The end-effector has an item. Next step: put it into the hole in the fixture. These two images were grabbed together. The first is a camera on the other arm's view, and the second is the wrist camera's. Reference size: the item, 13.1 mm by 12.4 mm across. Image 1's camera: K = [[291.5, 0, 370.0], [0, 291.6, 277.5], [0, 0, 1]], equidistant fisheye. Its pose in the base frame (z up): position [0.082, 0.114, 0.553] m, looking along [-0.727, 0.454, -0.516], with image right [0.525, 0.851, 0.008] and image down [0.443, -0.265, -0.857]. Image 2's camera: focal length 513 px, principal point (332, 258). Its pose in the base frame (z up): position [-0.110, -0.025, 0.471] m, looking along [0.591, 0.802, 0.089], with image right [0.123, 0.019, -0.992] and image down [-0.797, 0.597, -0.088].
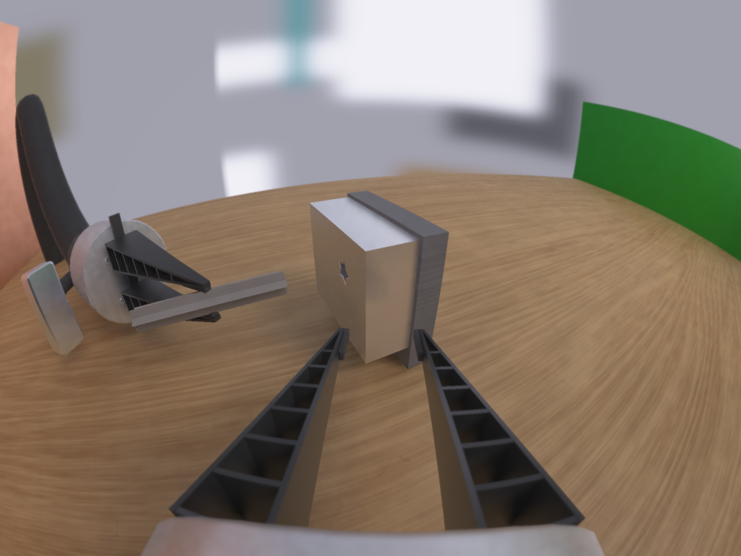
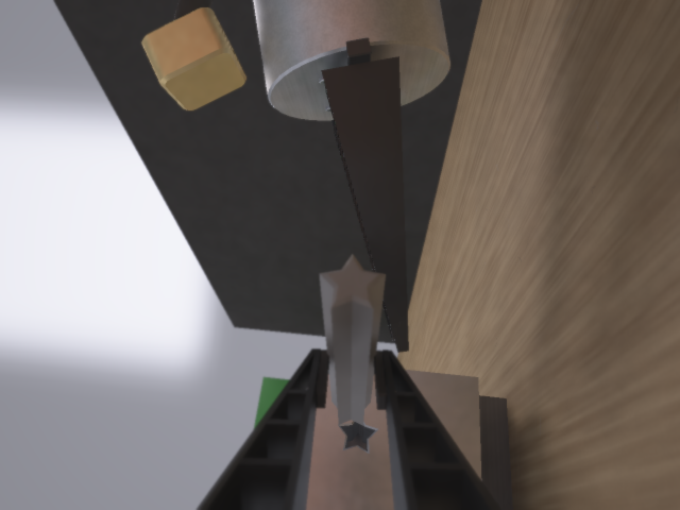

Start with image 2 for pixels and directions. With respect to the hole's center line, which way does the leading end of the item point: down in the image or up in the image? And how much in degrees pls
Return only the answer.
0.0°

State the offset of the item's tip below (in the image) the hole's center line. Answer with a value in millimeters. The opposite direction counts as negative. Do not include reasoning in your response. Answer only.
-0.3

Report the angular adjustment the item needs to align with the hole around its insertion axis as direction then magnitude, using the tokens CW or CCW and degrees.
CW 5.3

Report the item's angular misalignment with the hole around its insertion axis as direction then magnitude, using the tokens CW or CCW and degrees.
CCW 5.3

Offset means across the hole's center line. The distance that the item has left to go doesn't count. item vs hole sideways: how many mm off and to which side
2.6 mm, left

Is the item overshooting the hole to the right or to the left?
left

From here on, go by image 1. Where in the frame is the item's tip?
(285, 281)

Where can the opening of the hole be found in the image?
(343, 271)

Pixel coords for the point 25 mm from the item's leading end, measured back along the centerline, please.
(239, 292)

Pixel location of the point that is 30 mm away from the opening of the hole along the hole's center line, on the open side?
(290, 284)

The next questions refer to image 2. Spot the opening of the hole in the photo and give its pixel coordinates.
(357, 433)

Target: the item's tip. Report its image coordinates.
(351, 409)

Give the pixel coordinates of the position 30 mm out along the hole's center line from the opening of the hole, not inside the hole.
(358, 411)

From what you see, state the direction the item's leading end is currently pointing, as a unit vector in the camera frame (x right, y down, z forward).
[0.03, 0.54, 0.84]

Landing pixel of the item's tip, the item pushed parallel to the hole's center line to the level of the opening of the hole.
(350, 433)

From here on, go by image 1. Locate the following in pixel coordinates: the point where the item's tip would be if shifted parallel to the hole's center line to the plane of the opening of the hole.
(342, 267)
